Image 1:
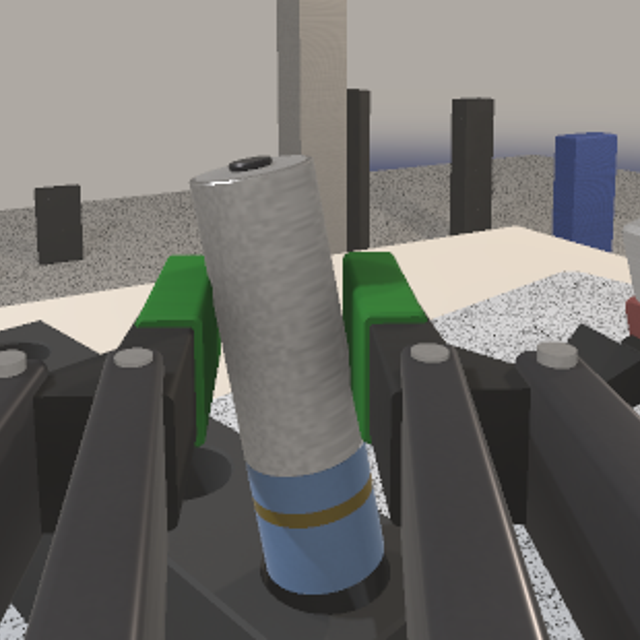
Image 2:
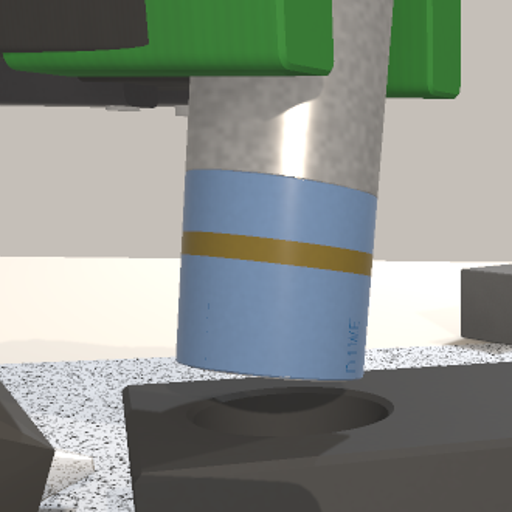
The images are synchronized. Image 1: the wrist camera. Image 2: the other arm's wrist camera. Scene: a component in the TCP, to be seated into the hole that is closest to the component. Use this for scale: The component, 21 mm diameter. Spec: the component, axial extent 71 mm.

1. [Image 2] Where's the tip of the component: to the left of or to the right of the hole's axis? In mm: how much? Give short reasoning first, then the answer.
Lower end at (271, 371), hole at (292, 409)
Gap along the axis ≈ 4.3 mm
Pushed straight in, it lands at (273, 406)
Its miss has a component of 18.9 px left
Scale that way ≈ 8.83 px/mm
Offset = 18.9 / 8.83 = 2.1 mm
Answer: Left, 2.1 mm

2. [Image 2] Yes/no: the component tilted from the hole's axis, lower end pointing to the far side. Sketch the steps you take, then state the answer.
If it were straight, the component would be seen about 78° from end-on
It's seen about 85° from end-on
Its tail end leans 85 - 78 = 7° to the far side, so its lower end points to the near side
Answer: No

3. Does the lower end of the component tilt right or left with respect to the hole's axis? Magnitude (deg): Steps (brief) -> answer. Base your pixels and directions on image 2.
Lower end at (271, 371)
30 mm back along its center line: (289, 103)
If it were straight, that would be at (255, 96)
The difference has a component of 33.7 px right
At about 9.5 px/mm, that's 33.7 / 9.5 = 3.5 mm
Its tail end leans asin(3.5 / 30) = 7° that way, so its lower end points left
Answer: Left, 7°

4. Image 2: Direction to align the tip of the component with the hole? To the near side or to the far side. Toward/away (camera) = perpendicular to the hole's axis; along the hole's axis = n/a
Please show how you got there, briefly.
Image 2: lower end at (271, 371), hole at (292, 409)
Image 1: lower end at (325, 554), hole at (324, 567)
Let g be the gap along the axis, d the offset away from image 2's camera, and s the offset to the right in image 2
s ≈ -2.1 mm
In image 2 it looks 4.5 mm out along the axis: 0.97 g + 0.24 d = 4.5
In image 1 it looks 0.1 mm across the axis (right is positive): -0.81 d - 0.59 s = 0.1
Solving: g = 4.3 mm, d = 1.4 mm
Answer: Near side

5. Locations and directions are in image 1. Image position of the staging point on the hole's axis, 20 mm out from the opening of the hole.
(324, 463)

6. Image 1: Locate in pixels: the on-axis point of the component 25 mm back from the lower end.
(299, 421)

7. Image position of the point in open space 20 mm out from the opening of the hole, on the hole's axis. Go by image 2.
(283, 233)

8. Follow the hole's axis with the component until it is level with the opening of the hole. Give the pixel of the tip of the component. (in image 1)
(325, 576)
